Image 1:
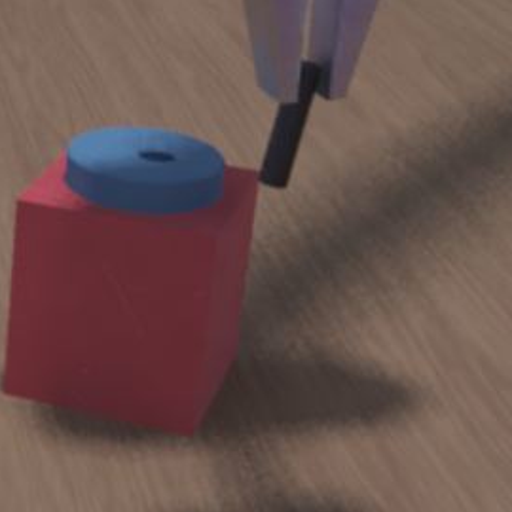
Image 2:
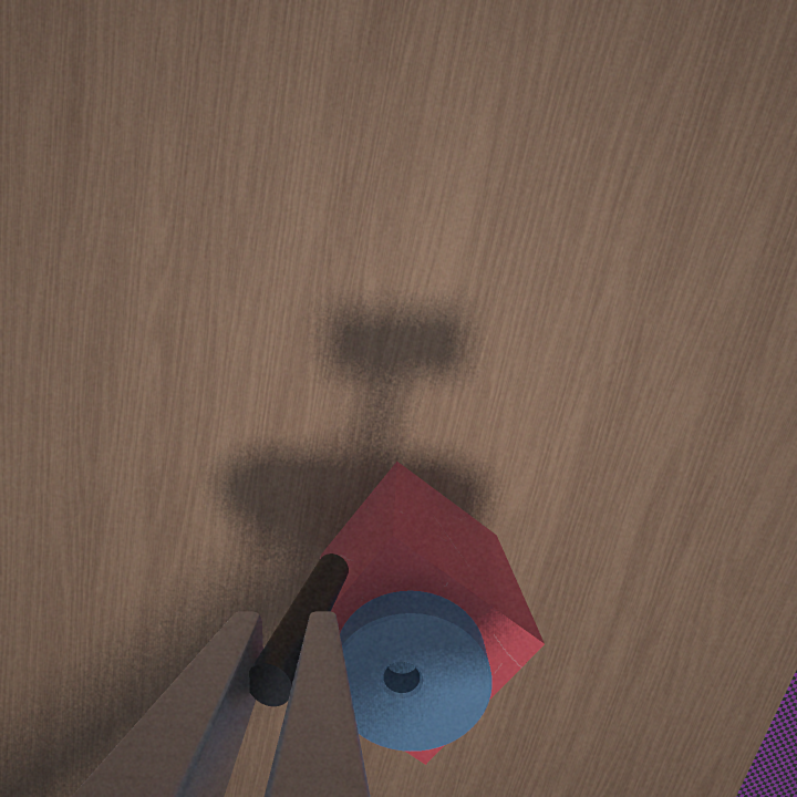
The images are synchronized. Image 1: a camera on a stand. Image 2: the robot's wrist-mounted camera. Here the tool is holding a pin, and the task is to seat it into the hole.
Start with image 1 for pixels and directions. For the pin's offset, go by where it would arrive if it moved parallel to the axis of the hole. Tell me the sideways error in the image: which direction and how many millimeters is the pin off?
Right, 34.1 mm
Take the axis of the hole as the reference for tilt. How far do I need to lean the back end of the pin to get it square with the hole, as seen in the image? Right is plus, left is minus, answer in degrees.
-7.9°
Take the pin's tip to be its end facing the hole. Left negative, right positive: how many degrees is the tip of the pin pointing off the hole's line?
-7.9°
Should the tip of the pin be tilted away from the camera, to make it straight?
Yes
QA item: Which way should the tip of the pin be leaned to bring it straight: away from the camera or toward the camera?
The tip should be leaned 1.9° away from the camera.
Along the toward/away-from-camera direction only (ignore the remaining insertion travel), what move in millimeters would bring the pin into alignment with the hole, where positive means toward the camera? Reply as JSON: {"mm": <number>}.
{"mm": -27.0}
